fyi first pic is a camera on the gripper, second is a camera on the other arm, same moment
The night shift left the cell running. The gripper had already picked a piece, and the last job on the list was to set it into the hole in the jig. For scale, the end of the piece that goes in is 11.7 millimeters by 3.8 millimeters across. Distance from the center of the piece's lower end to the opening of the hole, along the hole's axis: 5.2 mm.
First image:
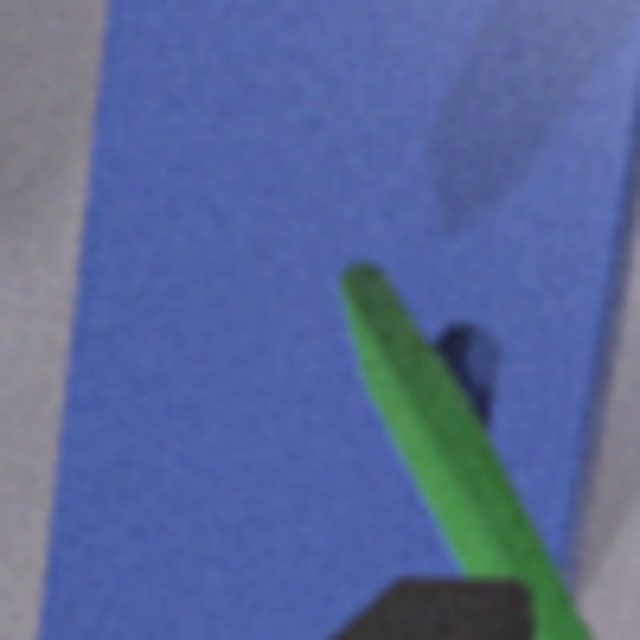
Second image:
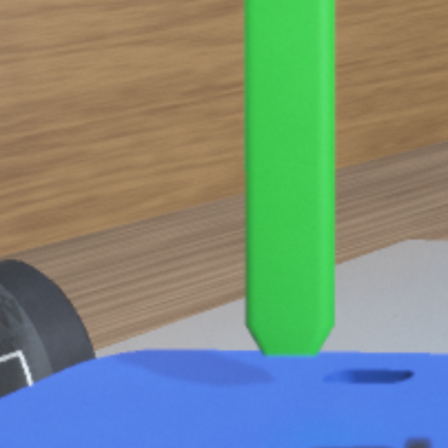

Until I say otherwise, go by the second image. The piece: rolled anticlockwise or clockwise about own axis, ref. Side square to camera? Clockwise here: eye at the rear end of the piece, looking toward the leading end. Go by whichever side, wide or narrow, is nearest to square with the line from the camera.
clockwise

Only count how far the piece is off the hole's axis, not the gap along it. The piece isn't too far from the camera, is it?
No, it isn't.

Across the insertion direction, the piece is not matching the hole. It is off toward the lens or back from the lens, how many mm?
Toward the lens, 2 mm.

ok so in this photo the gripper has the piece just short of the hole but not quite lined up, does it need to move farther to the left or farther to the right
farther to the right

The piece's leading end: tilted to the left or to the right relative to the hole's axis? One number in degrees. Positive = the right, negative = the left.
-10

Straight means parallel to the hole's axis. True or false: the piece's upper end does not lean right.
false

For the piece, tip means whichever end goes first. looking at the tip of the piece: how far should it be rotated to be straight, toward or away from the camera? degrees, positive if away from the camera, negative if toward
+13°

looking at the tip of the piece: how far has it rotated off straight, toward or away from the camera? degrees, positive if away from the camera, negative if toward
-13°

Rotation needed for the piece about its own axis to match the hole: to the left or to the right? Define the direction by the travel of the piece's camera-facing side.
left

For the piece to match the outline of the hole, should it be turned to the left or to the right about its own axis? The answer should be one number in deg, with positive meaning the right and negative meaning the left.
-22
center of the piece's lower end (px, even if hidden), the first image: [369, 320]
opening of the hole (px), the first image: [459, 401]
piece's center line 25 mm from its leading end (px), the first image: [418, 406]
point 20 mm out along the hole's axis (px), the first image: [427, 459]
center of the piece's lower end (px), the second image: [290, 355]
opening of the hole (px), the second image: [368, 376]
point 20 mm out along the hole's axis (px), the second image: [342, 229]
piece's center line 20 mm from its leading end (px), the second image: [289, 200]
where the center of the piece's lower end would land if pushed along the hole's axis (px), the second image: [297, 393]
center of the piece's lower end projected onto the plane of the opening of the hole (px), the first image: [379, 308]

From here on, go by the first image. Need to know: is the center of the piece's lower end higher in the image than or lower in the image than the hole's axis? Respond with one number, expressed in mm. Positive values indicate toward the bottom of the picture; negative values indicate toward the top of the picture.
-8

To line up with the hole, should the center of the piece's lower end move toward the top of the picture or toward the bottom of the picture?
down

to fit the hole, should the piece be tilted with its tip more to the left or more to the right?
right

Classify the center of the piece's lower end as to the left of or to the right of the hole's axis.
left
